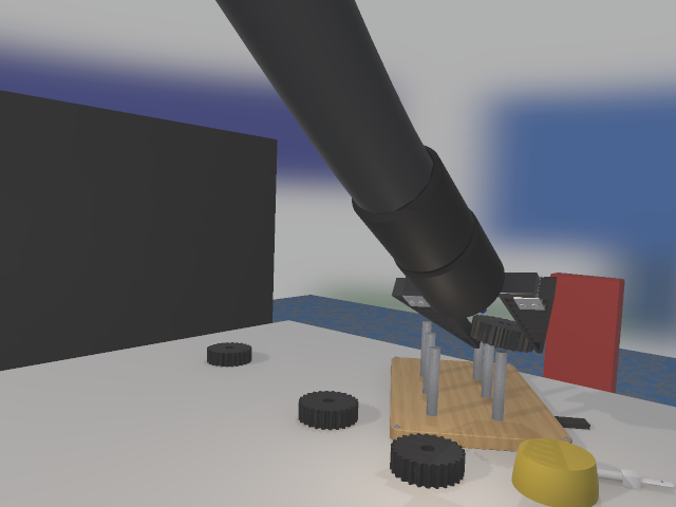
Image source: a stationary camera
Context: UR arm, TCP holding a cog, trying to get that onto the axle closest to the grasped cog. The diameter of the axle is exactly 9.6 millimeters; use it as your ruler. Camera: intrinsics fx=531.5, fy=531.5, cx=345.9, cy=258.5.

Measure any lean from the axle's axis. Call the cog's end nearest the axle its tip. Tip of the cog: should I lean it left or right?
Right.
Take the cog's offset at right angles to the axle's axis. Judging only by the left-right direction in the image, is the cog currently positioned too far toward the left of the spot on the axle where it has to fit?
Yes
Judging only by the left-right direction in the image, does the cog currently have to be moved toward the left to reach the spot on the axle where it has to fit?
No
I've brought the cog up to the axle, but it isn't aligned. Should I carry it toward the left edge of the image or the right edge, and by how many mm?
The right edge, 1 mm
